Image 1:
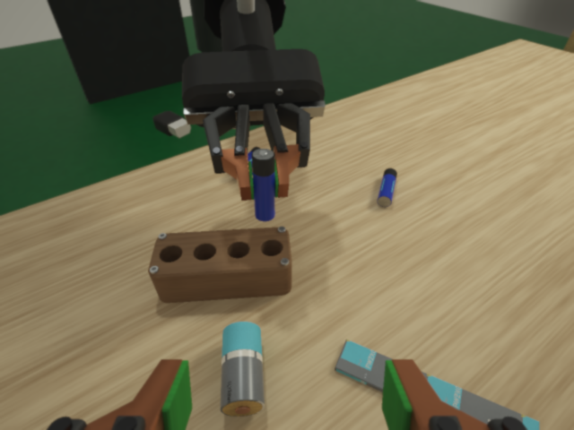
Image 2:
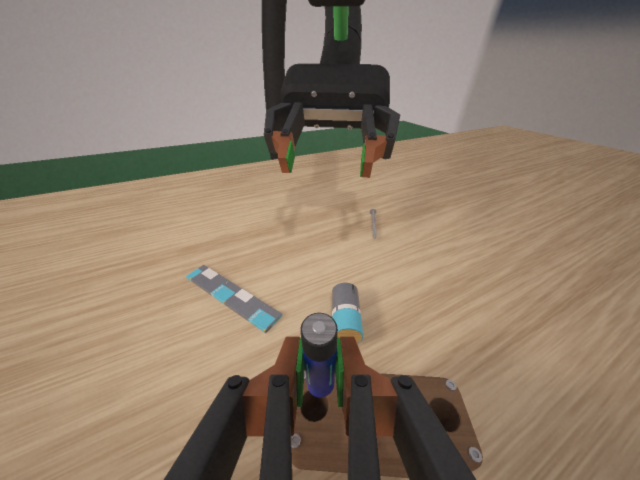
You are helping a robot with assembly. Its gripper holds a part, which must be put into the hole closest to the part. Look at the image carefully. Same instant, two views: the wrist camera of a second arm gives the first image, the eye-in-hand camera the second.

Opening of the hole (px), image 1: [271, 247]
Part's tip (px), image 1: [265, 215]
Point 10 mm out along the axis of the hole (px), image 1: [271, 238]
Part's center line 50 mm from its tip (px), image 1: [263, 154]
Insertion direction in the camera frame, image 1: [0.01, 0.73, 0.68]
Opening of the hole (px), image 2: [314, 404]
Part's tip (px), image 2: [320, 381]
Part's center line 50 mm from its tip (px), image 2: [319, 328]
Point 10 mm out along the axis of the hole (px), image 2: [314, 397]
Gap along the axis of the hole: 33.0 mm
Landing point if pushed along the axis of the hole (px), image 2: [319, 406]
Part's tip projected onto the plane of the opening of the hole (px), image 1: [267, 246]
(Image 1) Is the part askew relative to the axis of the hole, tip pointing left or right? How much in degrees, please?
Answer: Left, 1 degree
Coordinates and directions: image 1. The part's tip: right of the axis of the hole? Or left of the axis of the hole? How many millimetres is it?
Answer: Left, 3.3 mm
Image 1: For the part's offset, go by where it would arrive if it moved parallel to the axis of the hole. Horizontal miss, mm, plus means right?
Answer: -3.3 mm
